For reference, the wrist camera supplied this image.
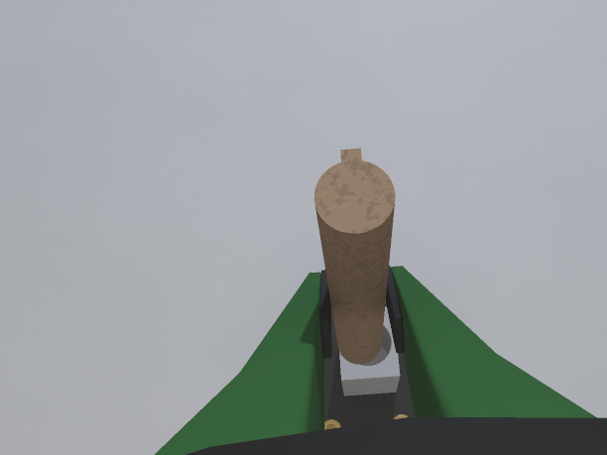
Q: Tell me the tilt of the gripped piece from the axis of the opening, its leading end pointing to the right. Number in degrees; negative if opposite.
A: 0
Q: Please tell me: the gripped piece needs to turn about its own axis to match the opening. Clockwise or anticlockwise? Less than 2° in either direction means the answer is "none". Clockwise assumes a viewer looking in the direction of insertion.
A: none
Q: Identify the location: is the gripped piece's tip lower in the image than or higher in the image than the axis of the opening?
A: lower
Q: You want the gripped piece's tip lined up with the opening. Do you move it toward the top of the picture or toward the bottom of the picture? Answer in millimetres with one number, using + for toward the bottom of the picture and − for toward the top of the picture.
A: -2.7
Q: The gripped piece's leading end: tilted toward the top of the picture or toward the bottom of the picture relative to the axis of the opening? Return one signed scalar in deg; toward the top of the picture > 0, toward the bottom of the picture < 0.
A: 0
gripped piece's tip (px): (359, 342)
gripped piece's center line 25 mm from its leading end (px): (358, 316)
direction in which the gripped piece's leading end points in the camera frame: [0.04, 0.37, 0.93]
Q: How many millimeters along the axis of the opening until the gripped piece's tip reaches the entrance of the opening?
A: Unclear when looking along the axis: roughly 5 to 25 mm. A side view would help.
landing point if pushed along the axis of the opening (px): (359, 352)
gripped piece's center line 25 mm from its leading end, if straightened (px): (358, 316)
